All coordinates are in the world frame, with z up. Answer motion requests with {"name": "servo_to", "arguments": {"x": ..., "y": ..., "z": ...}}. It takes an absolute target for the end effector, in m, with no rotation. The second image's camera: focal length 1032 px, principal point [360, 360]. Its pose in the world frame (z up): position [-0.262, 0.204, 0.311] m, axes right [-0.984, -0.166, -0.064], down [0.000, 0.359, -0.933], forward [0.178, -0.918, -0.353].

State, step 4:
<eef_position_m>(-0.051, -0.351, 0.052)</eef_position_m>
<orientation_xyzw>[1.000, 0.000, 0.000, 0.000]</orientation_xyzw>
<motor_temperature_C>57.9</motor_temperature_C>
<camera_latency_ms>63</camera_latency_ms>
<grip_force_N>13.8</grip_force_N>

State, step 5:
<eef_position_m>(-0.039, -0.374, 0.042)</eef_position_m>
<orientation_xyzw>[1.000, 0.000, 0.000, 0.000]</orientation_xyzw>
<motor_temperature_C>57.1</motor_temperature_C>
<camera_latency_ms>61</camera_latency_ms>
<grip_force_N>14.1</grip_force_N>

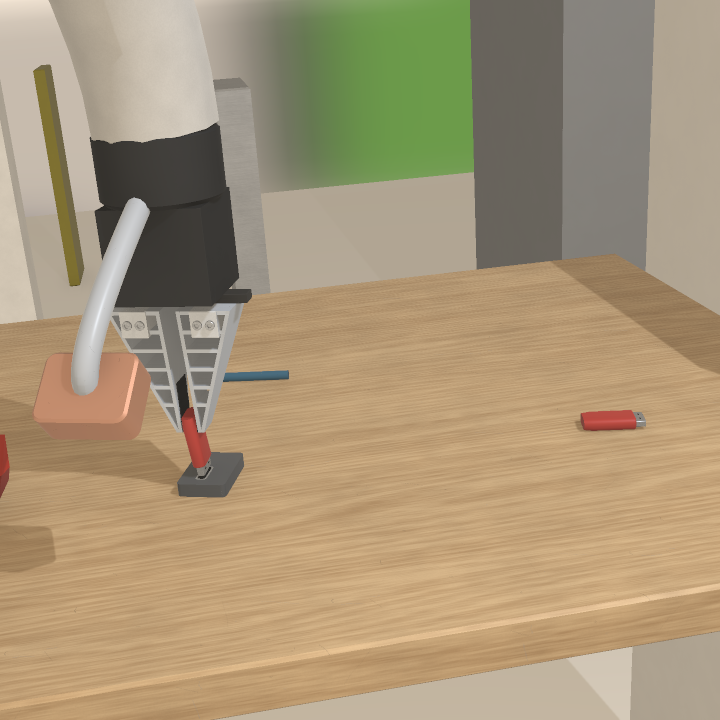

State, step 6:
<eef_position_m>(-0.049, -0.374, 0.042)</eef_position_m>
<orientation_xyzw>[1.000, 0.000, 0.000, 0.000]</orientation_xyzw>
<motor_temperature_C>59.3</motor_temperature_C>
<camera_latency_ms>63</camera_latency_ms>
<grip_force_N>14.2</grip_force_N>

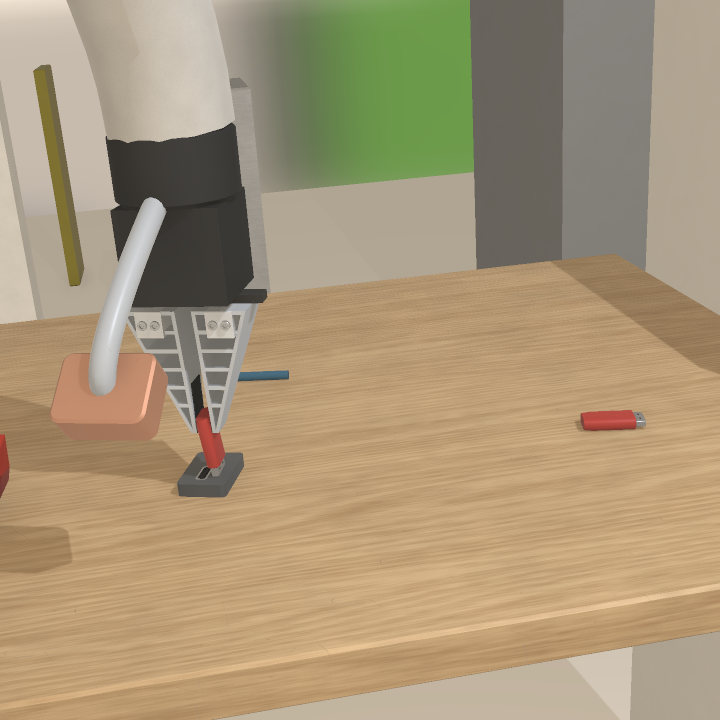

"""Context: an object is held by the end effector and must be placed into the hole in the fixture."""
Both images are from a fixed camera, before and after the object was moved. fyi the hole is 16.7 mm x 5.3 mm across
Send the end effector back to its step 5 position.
{"name": "servo_to", "arguments": {"x": -0.039, "y": -0.374, "z": 0.042}}
